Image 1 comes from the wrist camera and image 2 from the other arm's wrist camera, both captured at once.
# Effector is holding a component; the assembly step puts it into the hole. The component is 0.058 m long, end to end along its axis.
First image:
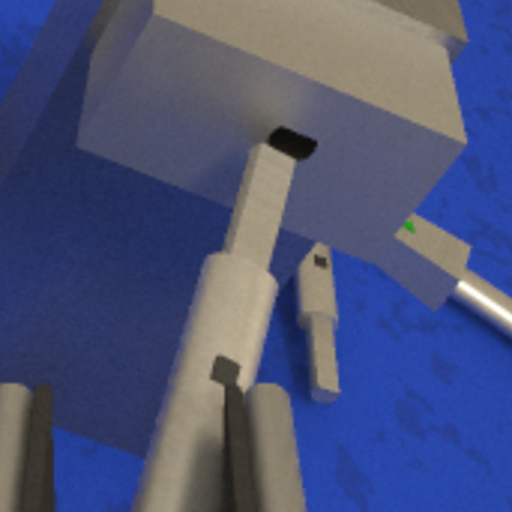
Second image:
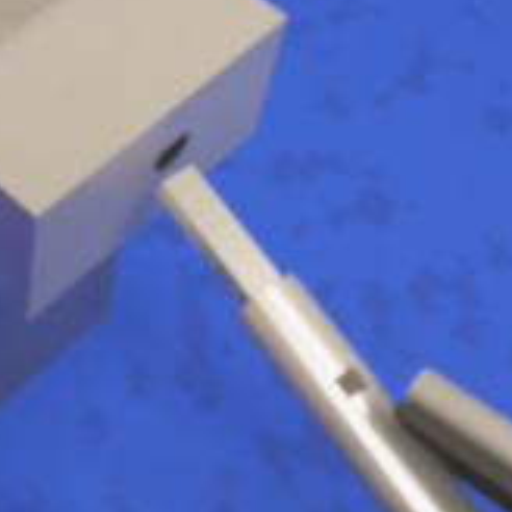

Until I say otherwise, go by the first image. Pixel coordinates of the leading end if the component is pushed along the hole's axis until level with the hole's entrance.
(272, 144)
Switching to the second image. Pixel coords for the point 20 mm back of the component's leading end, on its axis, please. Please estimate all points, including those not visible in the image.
(310, 355)
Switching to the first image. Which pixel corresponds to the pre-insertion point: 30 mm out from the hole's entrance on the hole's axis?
(303, 407)
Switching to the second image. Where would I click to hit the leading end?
(172, 178)
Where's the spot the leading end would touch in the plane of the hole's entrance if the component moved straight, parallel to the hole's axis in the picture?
(158, 167)
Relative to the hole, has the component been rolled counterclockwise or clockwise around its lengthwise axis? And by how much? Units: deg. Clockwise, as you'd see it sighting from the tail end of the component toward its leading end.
1 degree clockwise
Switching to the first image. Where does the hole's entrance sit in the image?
(292, 143)
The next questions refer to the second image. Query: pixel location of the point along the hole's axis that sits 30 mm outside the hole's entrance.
(442, 363)
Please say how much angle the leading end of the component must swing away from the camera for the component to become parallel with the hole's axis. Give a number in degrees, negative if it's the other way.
9
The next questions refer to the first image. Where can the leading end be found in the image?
(272, 156)
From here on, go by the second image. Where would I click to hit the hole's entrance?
(171, 151)
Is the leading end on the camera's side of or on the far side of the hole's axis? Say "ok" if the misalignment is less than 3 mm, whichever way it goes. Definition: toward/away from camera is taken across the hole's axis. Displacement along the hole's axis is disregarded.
ok
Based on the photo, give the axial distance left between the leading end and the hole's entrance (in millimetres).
2
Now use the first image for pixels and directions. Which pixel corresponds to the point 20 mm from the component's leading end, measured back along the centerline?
(222, 342)
